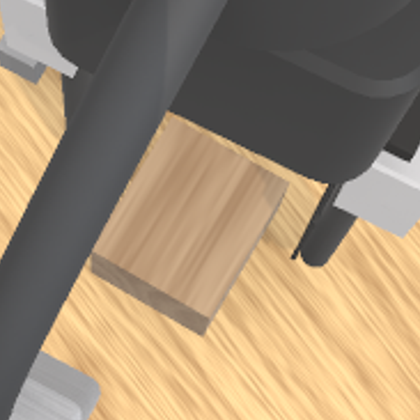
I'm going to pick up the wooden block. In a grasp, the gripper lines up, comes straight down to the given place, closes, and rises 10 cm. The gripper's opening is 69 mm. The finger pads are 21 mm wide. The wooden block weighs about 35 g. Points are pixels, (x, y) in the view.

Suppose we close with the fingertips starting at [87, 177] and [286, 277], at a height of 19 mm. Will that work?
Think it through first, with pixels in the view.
Way in: clear.
The fingers overlap it by 9 mm from their tips.
Width at the pads: 41 mm
Once gripped, the pads press on it head-on.
Weight: about 35 g
Center of mass: [187, 229], 1 mm horizontally from the middle of where it's gripped
The pads can hold that.
Answer: Yes.
